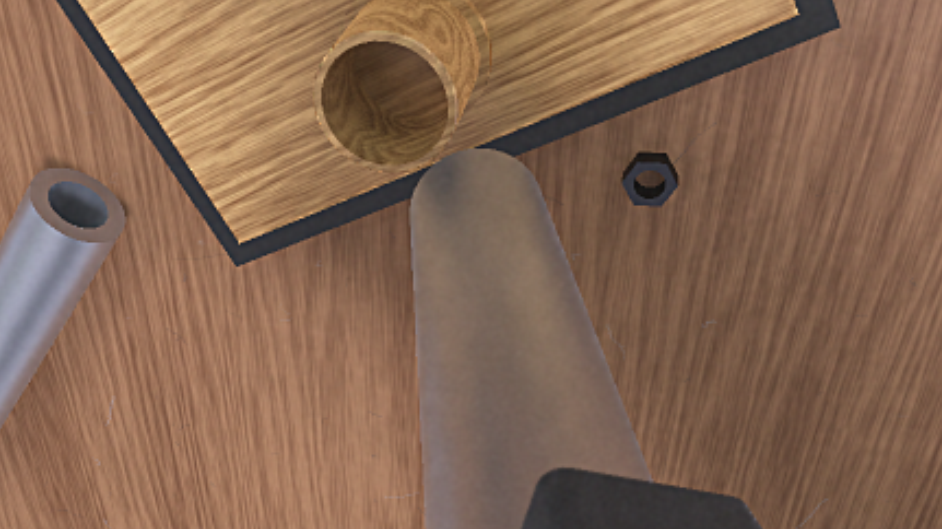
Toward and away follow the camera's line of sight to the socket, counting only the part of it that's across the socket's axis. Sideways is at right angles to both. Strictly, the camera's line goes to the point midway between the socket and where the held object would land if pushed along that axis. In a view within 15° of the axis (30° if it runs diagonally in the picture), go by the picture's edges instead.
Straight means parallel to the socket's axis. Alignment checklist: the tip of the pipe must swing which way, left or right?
right

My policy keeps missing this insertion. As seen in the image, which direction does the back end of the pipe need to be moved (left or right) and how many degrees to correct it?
Left, 9 degrees

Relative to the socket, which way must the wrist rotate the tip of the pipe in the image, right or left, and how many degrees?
Right, 9 degrees

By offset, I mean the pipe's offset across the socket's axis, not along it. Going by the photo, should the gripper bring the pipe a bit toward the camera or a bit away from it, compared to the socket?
A bit toward the camera, 4 mm.

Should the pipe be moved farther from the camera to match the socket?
No

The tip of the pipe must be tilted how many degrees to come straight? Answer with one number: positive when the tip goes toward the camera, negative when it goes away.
+13°

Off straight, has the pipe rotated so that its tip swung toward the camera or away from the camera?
Away from the camera

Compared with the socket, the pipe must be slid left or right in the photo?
Left

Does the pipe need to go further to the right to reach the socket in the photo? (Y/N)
N
